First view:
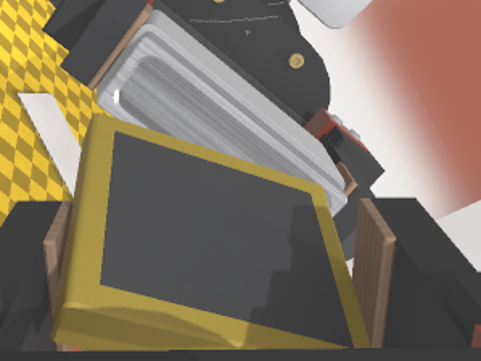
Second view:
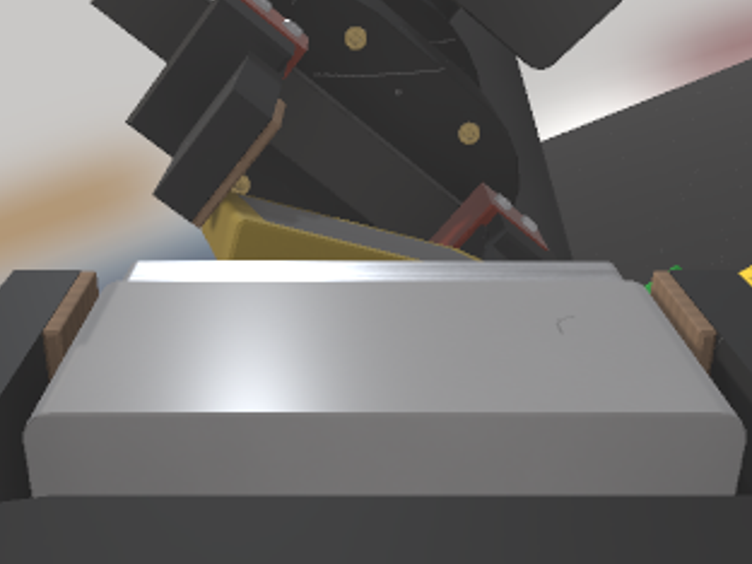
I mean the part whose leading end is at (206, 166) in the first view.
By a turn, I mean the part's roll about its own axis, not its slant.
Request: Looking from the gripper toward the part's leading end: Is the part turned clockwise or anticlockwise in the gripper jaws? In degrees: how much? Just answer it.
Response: Clockwise, 23 deg

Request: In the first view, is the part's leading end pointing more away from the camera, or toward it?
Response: Away

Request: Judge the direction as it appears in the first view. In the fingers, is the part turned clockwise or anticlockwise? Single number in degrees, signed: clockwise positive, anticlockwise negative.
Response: 23

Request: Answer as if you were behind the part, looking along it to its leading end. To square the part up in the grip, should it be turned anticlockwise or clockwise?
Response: Anticlockwise

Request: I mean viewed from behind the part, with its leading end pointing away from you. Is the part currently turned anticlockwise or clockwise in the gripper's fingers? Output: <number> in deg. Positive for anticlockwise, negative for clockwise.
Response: -23
